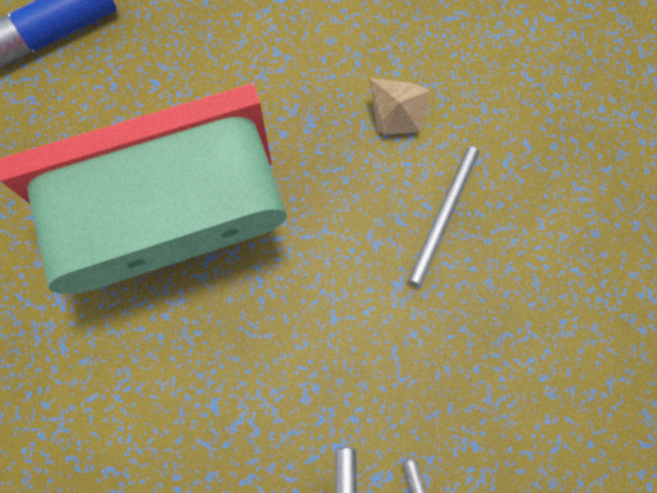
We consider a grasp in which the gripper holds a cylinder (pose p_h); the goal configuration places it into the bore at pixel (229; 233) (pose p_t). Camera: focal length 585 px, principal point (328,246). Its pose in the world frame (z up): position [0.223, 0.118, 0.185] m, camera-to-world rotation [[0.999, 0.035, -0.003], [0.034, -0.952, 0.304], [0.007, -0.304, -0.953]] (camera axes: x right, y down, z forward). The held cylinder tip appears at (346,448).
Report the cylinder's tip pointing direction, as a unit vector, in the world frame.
[-0.03, 0.99, -0.14]
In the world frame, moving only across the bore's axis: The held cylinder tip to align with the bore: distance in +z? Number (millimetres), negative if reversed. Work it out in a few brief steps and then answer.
Move right ≈ -10.6 mm, along [0.93, 0.36, -0.01]
Move away from the camera ≈ 21.4 mm, along [-0.01, 0.00, -1.00]
z: -10.6 × -0.01 + 21.4 × -1.0 = -21.3 mm
=> -21.3
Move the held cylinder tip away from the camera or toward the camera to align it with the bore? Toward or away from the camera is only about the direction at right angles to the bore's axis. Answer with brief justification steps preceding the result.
Tip at (346,448), bore at (229,233)
Gap along the axis ≈ 64.6 mm
Pushed straight in, it lands at (258,192)
Its miss has a component of 30.5 px toward the camera
Scale that way ≈ 1.42 px/mm
Offset = 30.5 / 1.42 = 21.5 mm
=> Away
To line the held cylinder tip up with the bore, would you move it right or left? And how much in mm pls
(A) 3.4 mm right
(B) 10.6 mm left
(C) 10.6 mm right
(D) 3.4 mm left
B
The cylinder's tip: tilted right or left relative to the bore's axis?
Right
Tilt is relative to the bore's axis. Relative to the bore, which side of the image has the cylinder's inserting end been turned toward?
Right
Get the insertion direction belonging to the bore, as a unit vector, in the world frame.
[-0.36, 0.93, 0.00]
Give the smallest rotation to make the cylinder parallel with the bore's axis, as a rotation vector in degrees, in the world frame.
[8, 3, 20]
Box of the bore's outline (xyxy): [220, 229, 238, 237]
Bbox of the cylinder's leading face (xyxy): [335, 447, 356, 450]
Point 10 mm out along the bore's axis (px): (239,265)
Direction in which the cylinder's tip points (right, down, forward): [0.01, -0.90, 0.44]
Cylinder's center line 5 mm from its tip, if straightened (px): (353,471)
